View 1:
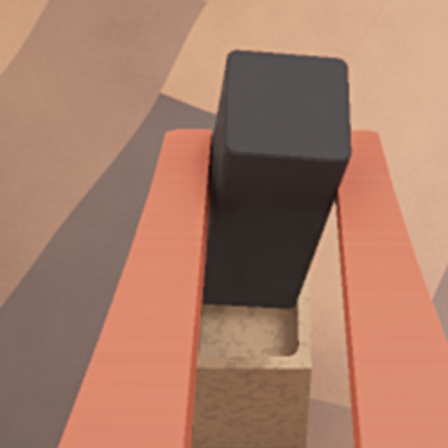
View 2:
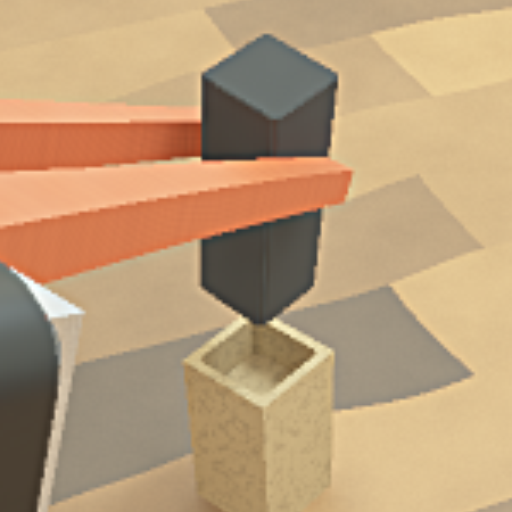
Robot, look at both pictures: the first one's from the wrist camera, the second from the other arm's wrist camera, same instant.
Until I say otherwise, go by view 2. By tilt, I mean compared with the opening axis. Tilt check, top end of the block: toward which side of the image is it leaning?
Right

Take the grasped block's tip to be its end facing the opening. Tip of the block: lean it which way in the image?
Right

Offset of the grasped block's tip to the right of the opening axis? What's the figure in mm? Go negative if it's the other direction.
0.3

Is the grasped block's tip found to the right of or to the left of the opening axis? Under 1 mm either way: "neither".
neither

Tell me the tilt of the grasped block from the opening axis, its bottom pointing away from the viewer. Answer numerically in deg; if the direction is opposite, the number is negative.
6

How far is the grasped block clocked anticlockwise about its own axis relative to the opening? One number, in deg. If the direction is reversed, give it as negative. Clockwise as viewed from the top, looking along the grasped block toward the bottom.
0
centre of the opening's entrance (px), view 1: [248, 310]
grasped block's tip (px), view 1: [247, 260]
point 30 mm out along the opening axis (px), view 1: [245, 224]
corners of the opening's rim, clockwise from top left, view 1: [200, 265], [297, 265], [299, 356], [196, 356]
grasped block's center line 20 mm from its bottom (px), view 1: [262, 201]
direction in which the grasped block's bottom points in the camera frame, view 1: [-0.13, 0.55, 0.83]
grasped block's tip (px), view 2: [257, 285]
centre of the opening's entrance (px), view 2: [258, 355]
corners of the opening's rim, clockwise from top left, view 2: [197, 359], [254, 316], [319, 351], [262, 398]
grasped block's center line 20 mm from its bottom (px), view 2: [262, 203]
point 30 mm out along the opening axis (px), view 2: [253, 231]
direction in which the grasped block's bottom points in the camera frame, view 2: [-0.05, 0.56, 0.82]
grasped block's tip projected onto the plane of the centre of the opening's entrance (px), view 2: [260, 354]
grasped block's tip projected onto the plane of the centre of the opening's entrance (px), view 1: [248, 307]

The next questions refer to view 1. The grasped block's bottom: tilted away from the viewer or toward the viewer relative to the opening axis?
away

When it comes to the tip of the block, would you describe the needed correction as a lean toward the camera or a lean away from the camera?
Toward
